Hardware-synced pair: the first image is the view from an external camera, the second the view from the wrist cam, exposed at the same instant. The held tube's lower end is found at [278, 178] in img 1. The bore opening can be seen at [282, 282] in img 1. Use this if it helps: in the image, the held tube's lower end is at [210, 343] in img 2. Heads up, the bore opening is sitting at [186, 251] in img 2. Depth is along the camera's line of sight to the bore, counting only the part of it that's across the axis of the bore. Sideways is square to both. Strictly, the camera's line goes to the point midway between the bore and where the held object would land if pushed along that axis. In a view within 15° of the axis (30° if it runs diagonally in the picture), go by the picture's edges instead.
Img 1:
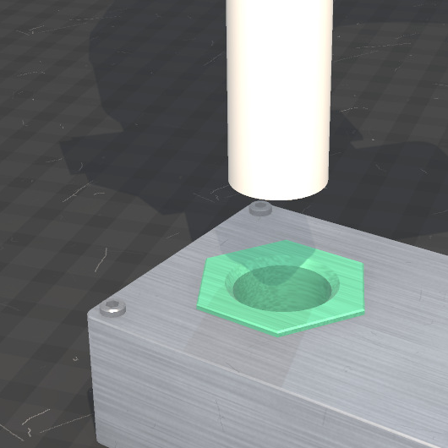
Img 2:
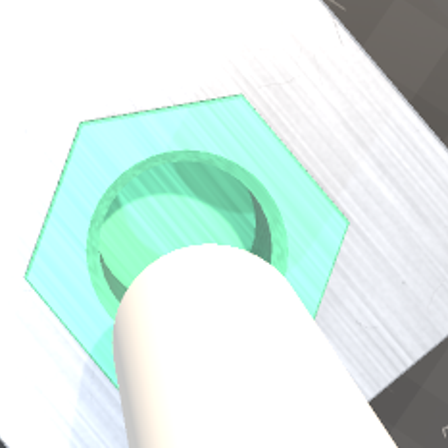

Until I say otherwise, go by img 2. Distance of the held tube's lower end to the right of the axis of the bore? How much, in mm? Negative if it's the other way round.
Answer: -1.8
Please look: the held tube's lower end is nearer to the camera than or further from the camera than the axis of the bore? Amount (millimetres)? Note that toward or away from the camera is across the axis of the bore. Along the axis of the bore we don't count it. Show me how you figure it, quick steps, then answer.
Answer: Img 2: leading end at [210, 343], bore at [186, 251]
Img 1: leading end at [278, 178], bore at [282, 282]
Let g be the gap along the axis, d the offset away from img 2's camera, and s the offset to the right in img 2
s ≈ -1.8 mm
In img 2 it looks 11.3 mm out along the axis: 0.27 g + 0.96 d + 0.02 s = 11.3
In img 1 it looks 25.8 mm out along the axis: 0.87 g + 0.38 d - 0.32 s = 25.8
Solving: g = 27.2 mm, d = 4.2 mm
Answer: further, 4.2 mm
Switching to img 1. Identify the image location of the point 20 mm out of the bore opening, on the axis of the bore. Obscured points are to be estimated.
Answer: [282, 212]
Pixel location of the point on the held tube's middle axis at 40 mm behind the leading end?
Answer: [279, 23]
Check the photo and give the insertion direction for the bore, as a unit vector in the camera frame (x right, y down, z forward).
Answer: [0.02, 0.88, 0.47]
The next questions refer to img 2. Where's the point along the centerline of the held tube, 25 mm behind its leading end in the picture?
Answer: [240, 419]
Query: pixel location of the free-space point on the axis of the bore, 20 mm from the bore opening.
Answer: [204, 291]
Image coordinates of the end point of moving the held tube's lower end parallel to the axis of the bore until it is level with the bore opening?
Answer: [186, 281]
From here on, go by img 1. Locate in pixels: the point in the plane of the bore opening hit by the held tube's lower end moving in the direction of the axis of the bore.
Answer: [277, 274]
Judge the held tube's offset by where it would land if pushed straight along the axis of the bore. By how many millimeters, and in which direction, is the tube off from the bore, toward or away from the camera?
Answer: 4.3 mm away from the camera
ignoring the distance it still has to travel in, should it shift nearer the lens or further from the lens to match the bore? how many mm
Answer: nearer the lens, 4.3 mm
